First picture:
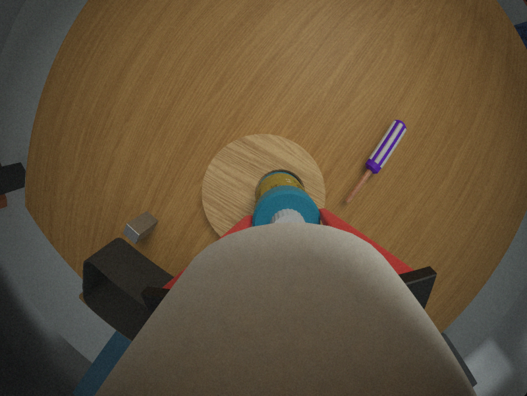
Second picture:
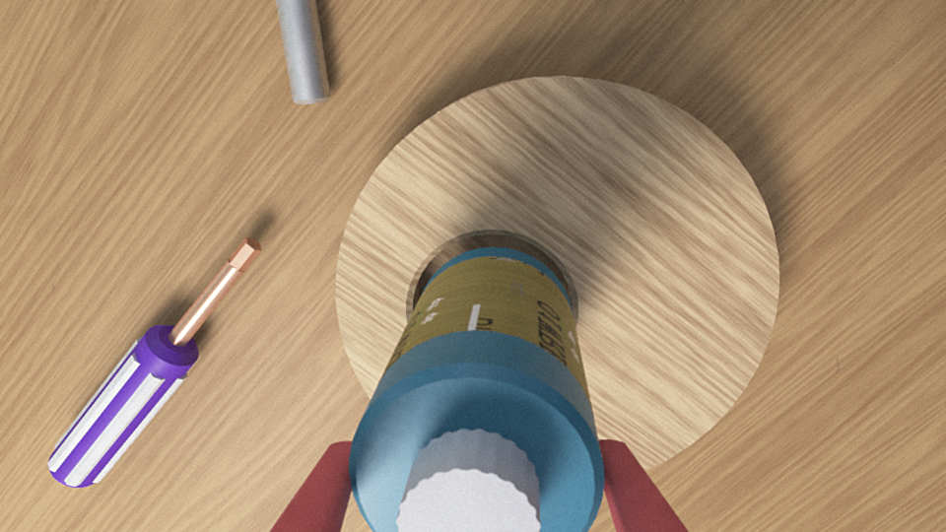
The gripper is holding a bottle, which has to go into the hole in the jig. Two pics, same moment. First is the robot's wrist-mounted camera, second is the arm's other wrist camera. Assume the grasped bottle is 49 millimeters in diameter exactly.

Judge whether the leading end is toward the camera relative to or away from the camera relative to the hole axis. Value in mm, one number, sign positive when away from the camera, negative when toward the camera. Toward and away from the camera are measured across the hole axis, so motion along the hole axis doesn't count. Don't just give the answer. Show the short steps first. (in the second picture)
The second picture: leading end at [494, 319], hole at [491, 313]
The first picture: leading end at [279, 193], hole at [280, 194]
Let g be the gap along the axis, d the offset away from the second picture's camera, and s the offset to the right in the second picture
s ≈ 1.0 mm
In the second picture it looks 1.9 mm out along the axis: 0.39 g + 0.92 d - 0.01 s = 1.9
In the first picture it looks -1.2 mm out along the axis: 0.25 g - 0.97 d - 0.02 s = -1.2
Solving: g = 1.3 mm, d = 1.5 mm
So: 1.5
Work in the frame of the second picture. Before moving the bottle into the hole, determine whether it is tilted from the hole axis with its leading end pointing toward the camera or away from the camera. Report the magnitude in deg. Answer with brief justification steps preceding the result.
If it were straight, the bottle would be seen about 23° from end-on
It's seen about 22° from end-on
Its back end leans 23 - 22 = 1° toward the camera, so its leading end points away from the camera
So: Away, 1°
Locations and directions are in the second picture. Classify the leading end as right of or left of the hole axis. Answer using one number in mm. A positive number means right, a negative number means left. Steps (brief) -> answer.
Leading end at [494, 319], hole at [491, 313]
Gap along the axis ≈ 1.2 mm
Pushed straight in, it lands at [494, 317]
Its miss has a component of 3.1 px right
Scale that way ≈ 3.11 px/mm
Offset = 3.1 / 3.11 = 1.0 mm
So: 1.0
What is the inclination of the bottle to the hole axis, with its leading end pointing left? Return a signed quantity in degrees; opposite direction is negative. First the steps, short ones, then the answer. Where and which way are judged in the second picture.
Leading end at [494, 319]
50 mm back along its center line: [484, 396]
If it were straight, that would be at [493, 401]
The difference has a component of 8.8 px left
At about 4.14 px/mm, that's 8.8 / 4.14 = 2.1 mm
Its back end leans asin(2.1 / 50) = 2° that way, so its leading end points right
So: -2
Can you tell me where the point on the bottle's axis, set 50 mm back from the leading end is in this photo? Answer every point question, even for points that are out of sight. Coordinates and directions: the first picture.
[283, 209]
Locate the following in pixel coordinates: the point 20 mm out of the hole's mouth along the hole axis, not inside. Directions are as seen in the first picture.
[280, 199]
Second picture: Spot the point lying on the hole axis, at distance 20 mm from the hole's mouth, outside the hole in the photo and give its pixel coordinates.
[491, 339]
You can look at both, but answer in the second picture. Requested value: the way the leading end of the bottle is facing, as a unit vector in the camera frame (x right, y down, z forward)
[0.08, -0.29, 0.95]
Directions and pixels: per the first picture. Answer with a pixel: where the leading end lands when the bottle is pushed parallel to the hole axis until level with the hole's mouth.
[279, 193]
